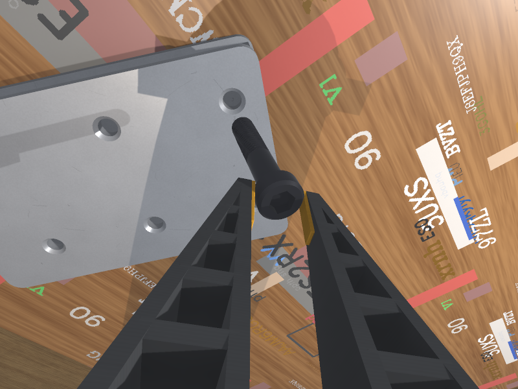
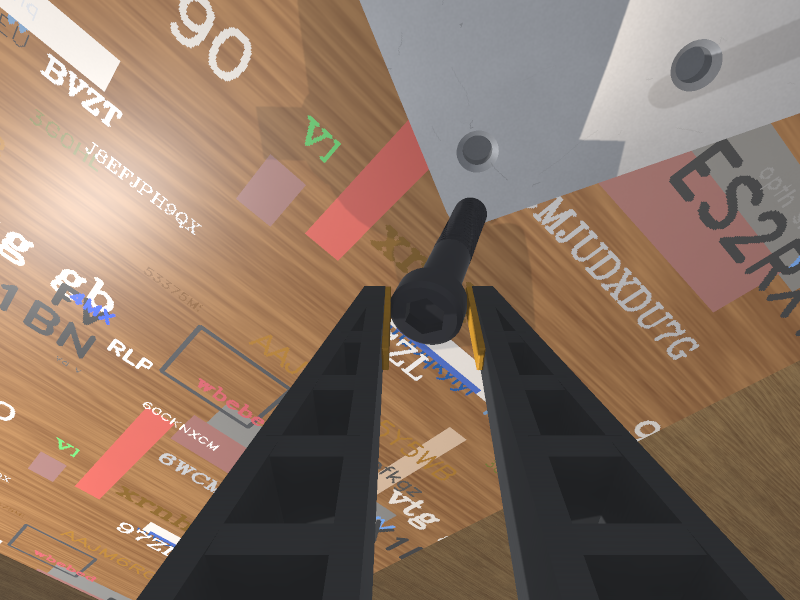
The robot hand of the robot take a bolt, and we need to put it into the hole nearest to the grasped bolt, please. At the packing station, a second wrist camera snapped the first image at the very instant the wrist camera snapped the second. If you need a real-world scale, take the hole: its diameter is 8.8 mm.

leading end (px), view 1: (242, 126)
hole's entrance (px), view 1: (232, 101)
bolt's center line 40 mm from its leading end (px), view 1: (275, 190)
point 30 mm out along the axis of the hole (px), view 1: (234, 126)
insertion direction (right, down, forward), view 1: [-0.10, -0.56, 0.82]
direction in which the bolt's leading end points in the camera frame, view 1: [-0.27, -0.58, 0.77]
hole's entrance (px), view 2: (477, 152)
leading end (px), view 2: (470, 212)
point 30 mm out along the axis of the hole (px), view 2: (479, 186)
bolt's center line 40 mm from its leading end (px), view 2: (431, 299)
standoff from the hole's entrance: 37.9 mm
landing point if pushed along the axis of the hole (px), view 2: (470, 163)
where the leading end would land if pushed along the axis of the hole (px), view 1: (237, 94)
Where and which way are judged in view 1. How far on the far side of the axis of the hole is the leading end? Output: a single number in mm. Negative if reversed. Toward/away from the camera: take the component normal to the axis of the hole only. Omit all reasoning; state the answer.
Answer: -2.9
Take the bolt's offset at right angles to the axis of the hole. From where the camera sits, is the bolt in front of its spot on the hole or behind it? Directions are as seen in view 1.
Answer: in front
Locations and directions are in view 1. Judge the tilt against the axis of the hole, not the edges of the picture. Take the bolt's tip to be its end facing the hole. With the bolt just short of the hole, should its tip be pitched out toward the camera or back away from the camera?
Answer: Back away from the camera
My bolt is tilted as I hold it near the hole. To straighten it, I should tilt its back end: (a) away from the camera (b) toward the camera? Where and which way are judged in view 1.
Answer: b
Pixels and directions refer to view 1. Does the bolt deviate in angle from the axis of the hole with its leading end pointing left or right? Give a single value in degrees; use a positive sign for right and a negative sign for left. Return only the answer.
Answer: -9
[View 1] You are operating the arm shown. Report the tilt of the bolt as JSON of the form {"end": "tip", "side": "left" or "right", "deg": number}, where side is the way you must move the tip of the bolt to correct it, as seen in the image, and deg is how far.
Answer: {"end": "tip", "side": "right", "deg": 9}
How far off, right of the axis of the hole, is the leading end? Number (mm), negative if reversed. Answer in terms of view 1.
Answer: 2.9
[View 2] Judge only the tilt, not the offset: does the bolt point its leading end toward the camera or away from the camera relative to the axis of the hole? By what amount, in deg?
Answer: away, 1 degree
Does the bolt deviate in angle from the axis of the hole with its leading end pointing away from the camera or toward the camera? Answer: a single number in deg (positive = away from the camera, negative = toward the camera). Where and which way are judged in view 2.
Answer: 1
